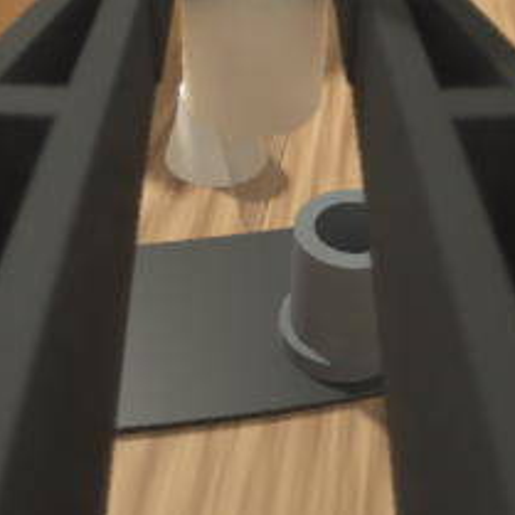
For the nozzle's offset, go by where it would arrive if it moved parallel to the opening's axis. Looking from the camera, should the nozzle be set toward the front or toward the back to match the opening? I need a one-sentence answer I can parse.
It should be set toward the back.

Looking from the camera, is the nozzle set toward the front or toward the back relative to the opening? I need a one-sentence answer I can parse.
It is set toward the front.

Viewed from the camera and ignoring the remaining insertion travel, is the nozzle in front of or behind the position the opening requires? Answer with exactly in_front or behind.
in_front

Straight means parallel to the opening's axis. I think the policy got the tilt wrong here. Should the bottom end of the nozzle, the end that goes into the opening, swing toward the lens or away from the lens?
toward

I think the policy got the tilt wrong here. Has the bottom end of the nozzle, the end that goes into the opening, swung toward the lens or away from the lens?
away

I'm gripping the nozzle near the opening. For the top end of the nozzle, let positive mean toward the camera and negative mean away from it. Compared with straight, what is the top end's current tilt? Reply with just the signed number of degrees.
5

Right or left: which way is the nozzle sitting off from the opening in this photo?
left

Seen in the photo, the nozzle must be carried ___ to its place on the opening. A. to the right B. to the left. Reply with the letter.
A

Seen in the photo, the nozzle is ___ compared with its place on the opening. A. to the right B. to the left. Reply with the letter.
B
